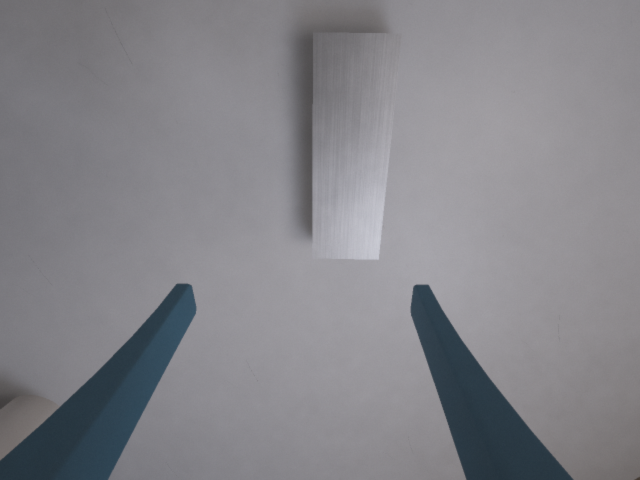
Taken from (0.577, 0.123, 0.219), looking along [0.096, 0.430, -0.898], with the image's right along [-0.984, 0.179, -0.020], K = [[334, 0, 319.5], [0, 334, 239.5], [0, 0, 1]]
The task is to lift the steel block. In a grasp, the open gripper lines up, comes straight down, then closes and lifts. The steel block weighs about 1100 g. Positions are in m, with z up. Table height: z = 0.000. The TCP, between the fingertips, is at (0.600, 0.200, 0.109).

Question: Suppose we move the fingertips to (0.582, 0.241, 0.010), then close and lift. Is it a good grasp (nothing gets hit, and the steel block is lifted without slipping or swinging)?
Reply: No
